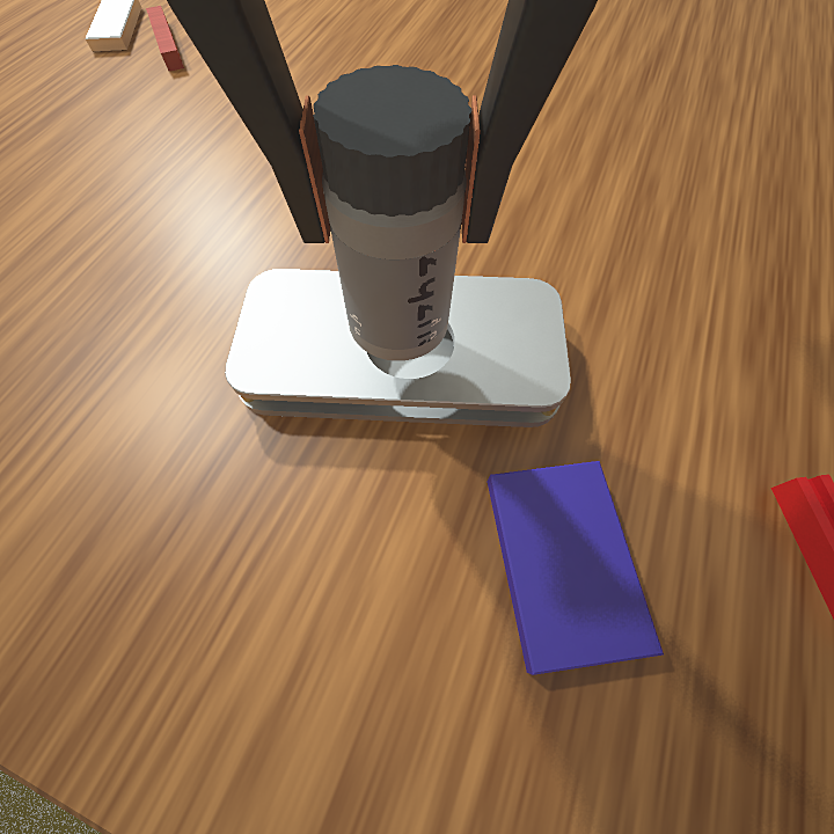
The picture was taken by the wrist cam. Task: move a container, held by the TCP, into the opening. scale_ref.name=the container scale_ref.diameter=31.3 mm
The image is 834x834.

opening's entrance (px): [409, 340]
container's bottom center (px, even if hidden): [398, 323]
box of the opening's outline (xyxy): [364, 304, 454, 378]
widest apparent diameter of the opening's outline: 90 px
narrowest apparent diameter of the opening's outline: 74 px
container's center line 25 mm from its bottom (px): [397, 263]
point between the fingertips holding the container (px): [396, 226]
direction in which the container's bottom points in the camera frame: [-0.02, 0.45, 0.89]
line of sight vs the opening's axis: 36°
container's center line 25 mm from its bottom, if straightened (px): [395, 264]
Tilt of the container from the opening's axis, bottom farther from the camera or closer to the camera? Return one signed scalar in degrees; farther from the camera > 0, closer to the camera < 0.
-1
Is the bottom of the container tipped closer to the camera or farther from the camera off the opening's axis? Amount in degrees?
1° closer
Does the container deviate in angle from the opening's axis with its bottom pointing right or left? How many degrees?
1° left
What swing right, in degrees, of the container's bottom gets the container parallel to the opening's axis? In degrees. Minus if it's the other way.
1
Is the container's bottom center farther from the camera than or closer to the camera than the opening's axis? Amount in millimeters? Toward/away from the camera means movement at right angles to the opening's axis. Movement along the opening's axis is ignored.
6.0 mm closer
